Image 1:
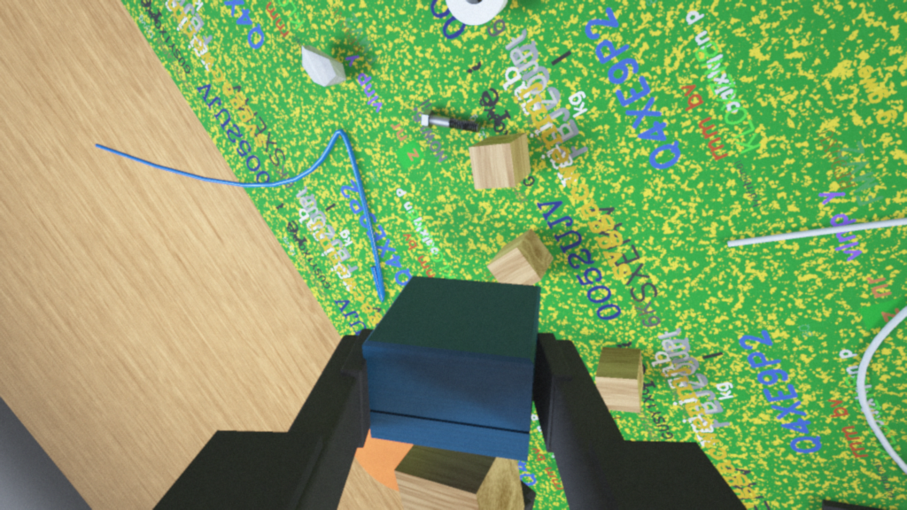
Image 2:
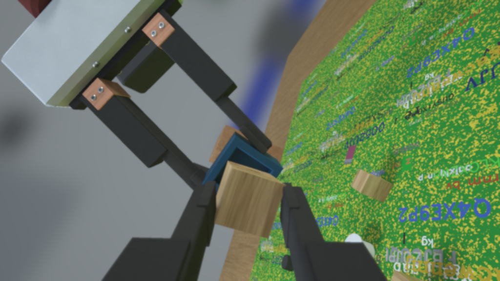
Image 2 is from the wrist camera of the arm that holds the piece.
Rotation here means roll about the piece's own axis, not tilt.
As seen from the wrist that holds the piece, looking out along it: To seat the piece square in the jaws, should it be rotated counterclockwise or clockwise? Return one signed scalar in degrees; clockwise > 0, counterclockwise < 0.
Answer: -17.1
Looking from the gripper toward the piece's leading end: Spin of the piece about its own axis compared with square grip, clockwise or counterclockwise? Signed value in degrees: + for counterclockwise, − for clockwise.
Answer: -17.1
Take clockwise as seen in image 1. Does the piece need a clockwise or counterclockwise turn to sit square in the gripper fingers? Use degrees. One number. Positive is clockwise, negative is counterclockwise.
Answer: 17.1
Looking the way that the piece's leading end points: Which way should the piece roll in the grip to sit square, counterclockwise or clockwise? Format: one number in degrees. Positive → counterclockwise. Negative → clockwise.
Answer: 17.1
